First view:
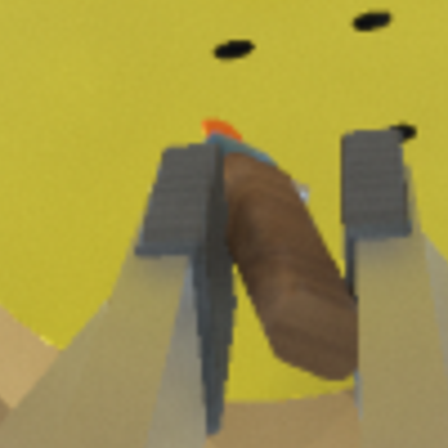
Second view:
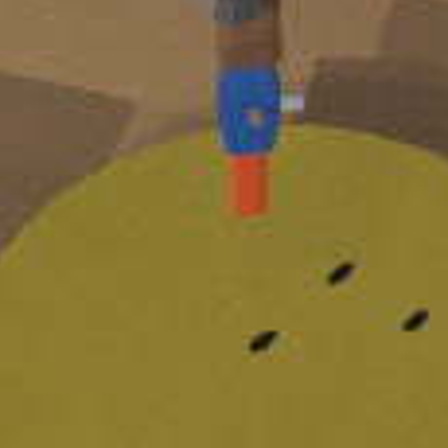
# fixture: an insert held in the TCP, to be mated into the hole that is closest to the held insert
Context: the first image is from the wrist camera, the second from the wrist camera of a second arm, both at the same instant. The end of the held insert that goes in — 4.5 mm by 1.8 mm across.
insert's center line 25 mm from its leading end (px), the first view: (252, 195)
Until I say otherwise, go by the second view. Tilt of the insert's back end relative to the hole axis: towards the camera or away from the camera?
away
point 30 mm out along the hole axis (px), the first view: (220, 143)
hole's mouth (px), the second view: (262, 341)
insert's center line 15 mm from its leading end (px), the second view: (249, 115)
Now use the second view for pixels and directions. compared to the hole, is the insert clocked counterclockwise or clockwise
clockwise
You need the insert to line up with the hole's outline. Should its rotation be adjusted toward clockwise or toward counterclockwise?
It should be adjusted toward counterclockwise.
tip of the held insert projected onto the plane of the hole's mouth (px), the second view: (261, 341)
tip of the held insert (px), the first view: (221, 129)
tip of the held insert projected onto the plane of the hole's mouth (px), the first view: (232, 48)
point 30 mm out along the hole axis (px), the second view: (249, 194)
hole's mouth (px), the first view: (233, 49)
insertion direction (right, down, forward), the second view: [-0.02, 0.59, 0.81]
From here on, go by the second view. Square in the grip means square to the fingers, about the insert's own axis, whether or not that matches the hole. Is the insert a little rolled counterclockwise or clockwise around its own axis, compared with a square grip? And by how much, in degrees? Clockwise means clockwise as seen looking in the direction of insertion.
Can't tell exactly from this view: somewhere between 53° clockwise and 24° clockwise. I'd look again from closer, or from another side.
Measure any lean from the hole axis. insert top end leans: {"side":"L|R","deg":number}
{"side":"R","deg":4}
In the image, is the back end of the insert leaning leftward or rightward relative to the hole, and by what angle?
Rightward, 4°
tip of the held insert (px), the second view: (249, 212)
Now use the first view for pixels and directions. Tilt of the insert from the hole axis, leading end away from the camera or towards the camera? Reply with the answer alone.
away
